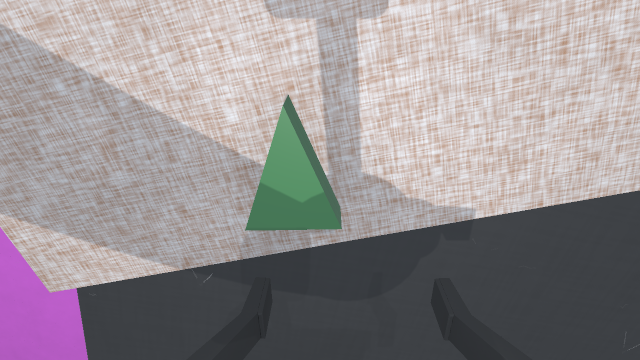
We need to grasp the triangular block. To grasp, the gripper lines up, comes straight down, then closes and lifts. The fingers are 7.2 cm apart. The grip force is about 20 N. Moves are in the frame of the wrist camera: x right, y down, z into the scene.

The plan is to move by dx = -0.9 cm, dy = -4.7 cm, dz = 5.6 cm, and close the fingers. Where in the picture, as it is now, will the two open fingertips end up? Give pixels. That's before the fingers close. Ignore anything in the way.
(269, 183) and (387, 183)

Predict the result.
A finger hits the triangular block on the way in.
